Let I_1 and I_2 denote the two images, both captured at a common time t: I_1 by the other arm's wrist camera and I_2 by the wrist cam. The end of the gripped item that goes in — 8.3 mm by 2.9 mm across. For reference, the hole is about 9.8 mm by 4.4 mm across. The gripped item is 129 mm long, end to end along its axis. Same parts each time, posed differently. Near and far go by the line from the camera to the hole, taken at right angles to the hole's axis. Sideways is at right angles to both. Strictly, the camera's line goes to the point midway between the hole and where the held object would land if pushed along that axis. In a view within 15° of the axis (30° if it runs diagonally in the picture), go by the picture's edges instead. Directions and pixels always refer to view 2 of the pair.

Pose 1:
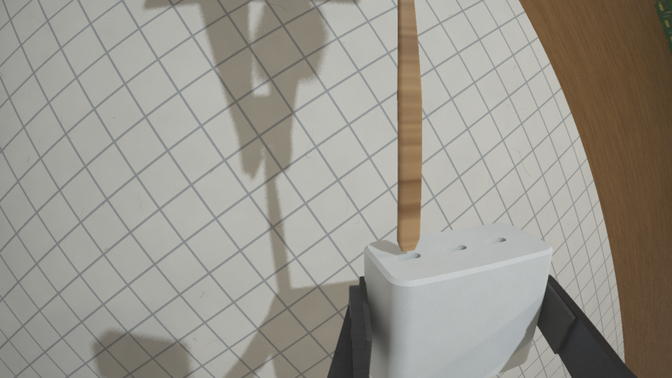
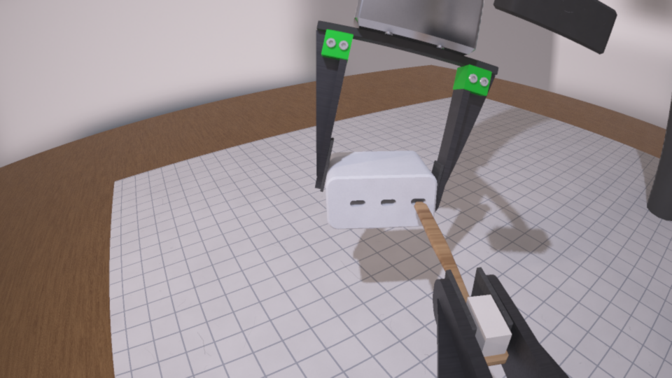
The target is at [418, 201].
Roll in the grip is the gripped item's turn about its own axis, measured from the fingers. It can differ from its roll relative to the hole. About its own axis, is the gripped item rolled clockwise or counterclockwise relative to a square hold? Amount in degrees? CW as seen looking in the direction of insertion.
0°
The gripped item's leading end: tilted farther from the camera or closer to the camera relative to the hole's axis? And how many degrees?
0°

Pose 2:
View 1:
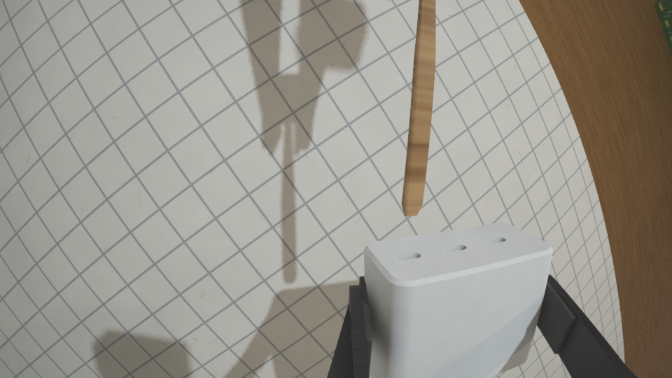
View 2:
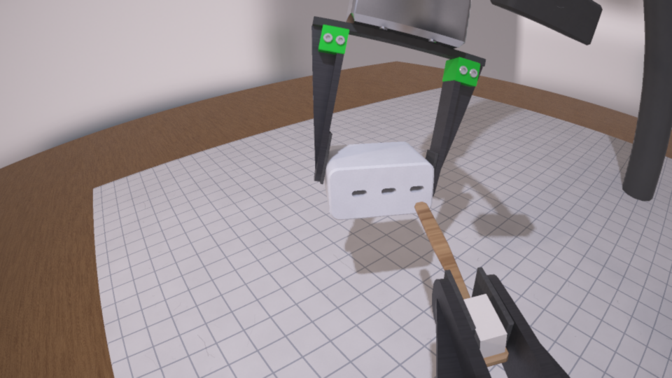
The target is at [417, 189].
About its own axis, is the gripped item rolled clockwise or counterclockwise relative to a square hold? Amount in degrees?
counterclockwise, 10°

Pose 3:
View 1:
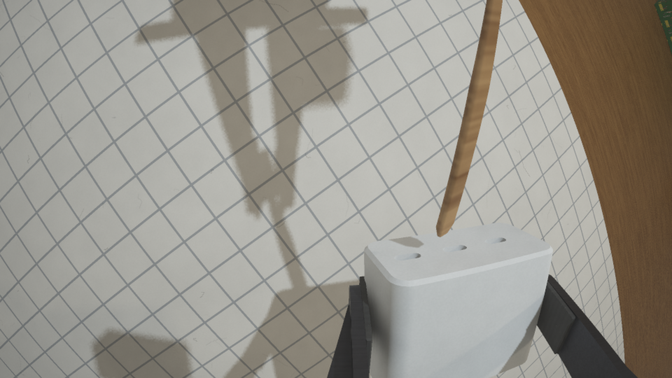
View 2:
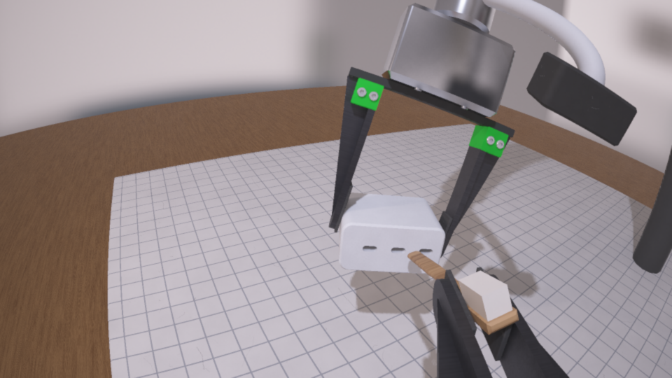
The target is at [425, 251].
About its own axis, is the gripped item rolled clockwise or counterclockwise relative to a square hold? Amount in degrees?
counterclockwise, 17°
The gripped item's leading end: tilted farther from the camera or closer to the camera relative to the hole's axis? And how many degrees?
farther, 19°

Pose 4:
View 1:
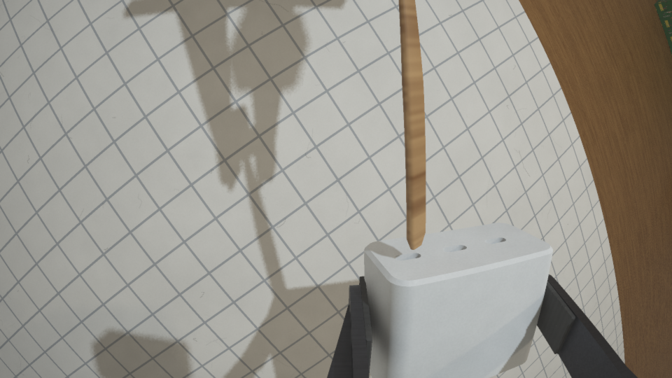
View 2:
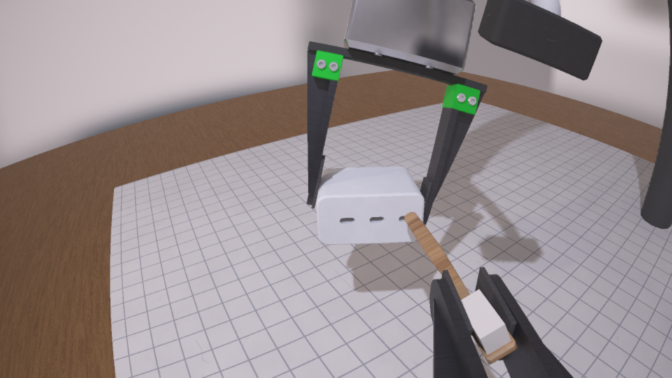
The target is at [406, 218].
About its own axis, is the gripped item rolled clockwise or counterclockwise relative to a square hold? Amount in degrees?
counterclockwise, 28°
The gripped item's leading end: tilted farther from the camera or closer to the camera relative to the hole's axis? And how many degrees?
farther, 3°

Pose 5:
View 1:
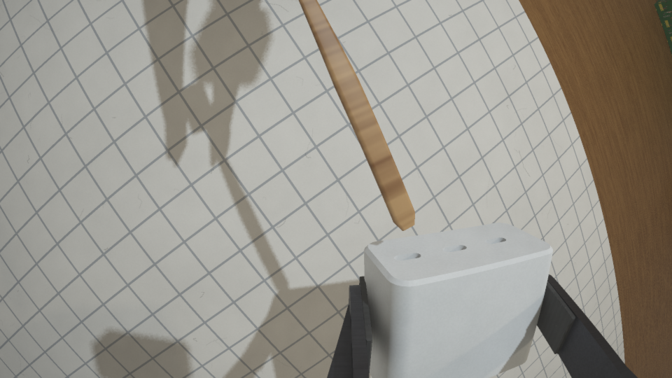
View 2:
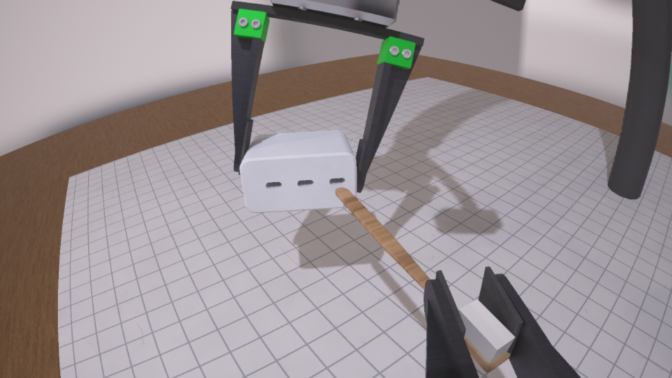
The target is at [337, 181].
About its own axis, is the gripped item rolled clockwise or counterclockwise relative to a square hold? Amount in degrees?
0°
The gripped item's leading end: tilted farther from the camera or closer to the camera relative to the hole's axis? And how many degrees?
closer, 12°
